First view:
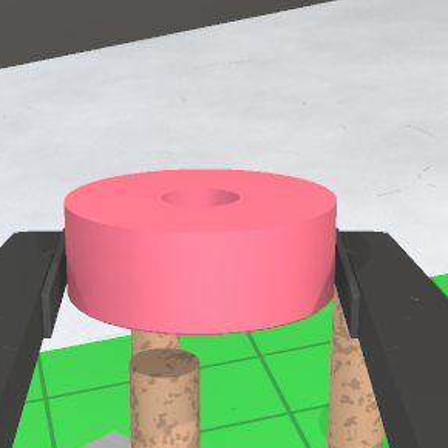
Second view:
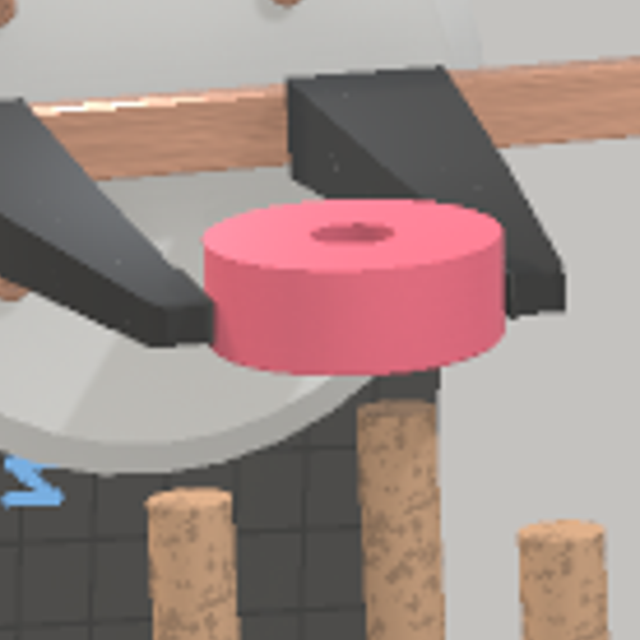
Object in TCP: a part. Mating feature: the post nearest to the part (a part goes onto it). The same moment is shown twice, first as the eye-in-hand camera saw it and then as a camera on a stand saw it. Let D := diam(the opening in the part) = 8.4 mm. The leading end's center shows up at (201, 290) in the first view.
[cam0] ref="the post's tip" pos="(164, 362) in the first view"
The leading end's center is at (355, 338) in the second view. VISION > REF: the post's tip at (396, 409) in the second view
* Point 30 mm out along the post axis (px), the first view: (161, 91)
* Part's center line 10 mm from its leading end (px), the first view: (200, 201)
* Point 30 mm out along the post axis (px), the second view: (382, 106)
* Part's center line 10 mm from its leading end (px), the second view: (352, 238)
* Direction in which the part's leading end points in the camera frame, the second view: [0.01, 0.97, 0.22]
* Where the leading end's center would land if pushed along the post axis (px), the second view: (359, 416)
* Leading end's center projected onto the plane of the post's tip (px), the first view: (201, 355)

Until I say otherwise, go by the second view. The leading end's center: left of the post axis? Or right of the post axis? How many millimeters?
3.6 mm left

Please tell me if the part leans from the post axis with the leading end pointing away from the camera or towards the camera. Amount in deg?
3 deg away

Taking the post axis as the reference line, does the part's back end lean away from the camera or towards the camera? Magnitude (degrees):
3 deg towards

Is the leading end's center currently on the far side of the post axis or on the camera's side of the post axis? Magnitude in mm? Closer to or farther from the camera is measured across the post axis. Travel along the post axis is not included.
2.5 mm to the camera's side

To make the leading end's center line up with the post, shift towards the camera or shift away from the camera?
Away

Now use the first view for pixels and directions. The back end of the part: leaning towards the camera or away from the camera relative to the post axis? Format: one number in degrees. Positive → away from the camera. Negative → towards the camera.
3

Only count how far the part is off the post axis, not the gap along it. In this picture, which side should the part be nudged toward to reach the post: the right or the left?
It should be nudged toward the left.

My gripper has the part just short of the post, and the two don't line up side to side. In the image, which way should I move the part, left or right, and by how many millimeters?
Left, 4.0 mm
